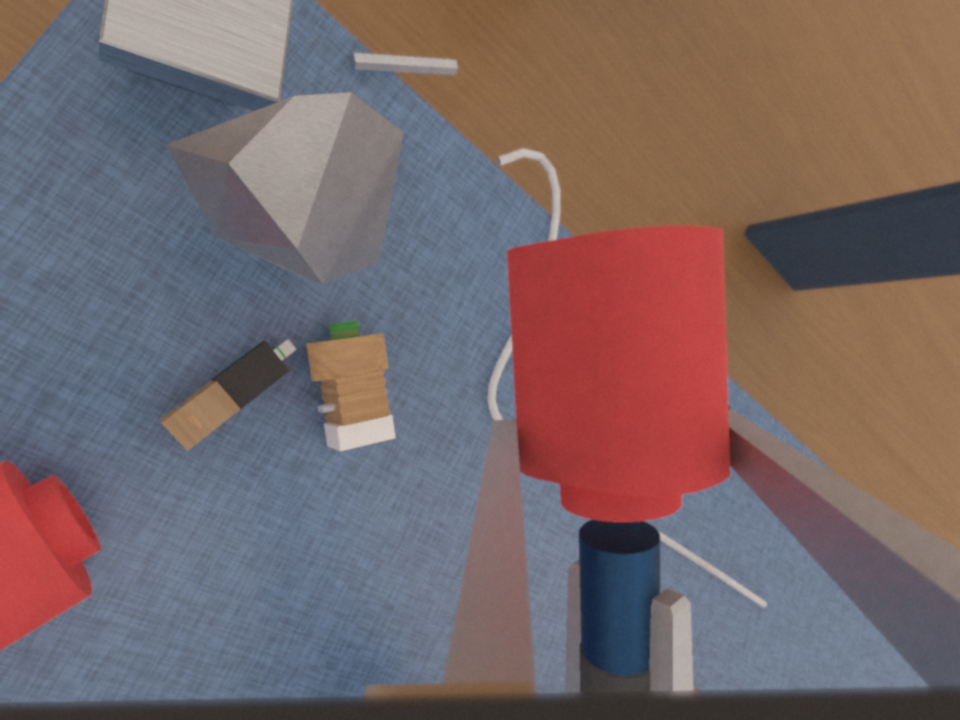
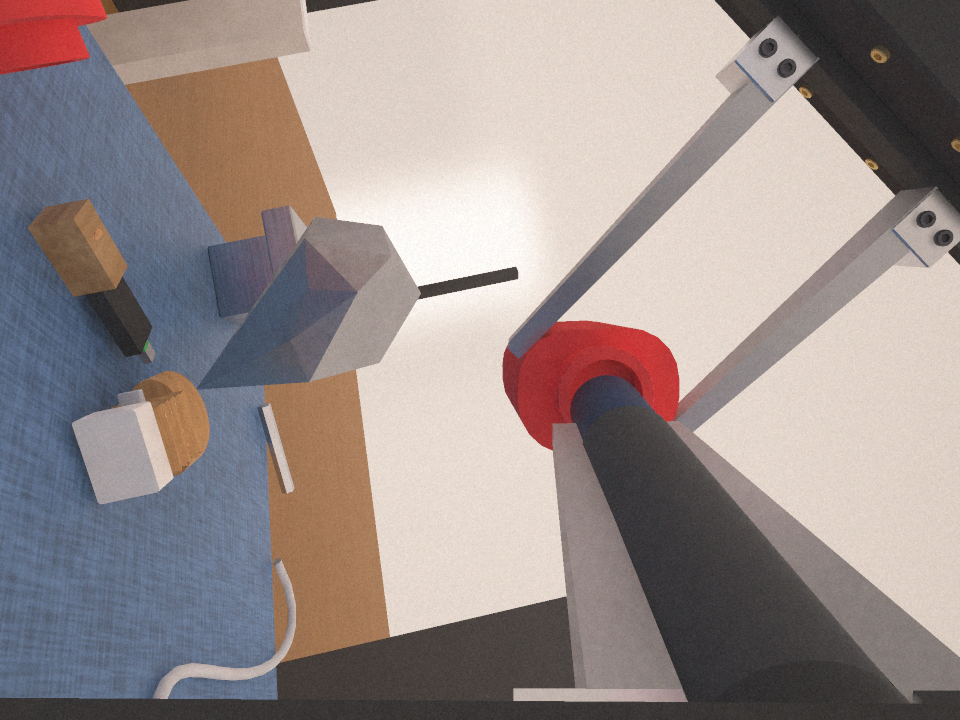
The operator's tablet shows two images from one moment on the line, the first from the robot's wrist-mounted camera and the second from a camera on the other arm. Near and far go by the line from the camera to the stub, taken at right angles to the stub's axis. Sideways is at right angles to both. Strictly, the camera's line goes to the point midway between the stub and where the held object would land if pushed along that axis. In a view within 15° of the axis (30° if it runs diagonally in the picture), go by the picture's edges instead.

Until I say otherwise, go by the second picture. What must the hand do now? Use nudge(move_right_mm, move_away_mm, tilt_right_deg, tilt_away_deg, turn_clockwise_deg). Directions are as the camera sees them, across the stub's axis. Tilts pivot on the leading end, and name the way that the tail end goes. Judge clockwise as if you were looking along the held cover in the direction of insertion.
nudge(-2.2, 0.7, 7, -1, 0)

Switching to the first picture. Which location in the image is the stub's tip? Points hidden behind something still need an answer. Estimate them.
(618, 533)

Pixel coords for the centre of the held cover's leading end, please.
(620, 502)

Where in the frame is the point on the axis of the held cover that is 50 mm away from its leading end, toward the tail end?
(611, 312)

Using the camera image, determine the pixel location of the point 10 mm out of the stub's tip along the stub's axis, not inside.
(618, 499)

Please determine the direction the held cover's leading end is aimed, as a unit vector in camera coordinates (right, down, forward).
[0.06, 1.00, 0.07]

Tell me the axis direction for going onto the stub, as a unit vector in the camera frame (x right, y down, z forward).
[0.05, 0.98, 0.20]

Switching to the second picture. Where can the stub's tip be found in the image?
(606, 410)

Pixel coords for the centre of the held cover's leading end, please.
(606, 396)

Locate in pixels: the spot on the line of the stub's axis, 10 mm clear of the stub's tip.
(601, 401)

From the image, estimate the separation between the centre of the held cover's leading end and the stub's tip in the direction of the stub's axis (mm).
10.1 mm

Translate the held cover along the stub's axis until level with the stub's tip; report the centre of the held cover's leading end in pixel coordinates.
(611, 404)

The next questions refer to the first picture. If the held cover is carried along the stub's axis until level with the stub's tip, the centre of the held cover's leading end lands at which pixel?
(620, 538)

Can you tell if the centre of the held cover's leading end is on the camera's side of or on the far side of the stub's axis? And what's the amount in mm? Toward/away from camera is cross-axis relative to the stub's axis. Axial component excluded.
Camera's side, 2.2 mm

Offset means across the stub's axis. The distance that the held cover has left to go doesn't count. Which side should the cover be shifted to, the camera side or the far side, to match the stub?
The far side, 2.2 mm.
